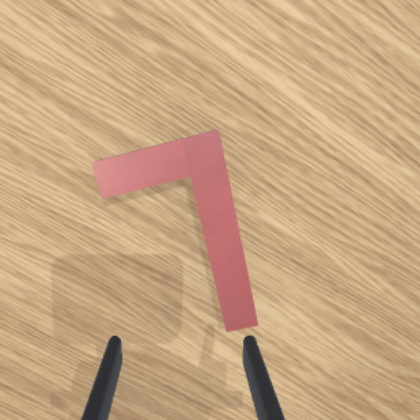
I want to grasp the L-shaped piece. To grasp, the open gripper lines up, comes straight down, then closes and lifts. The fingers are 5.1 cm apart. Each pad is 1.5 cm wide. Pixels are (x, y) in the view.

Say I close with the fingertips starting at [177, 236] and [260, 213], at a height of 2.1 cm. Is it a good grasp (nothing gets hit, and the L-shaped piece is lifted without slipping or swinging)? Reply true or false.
true
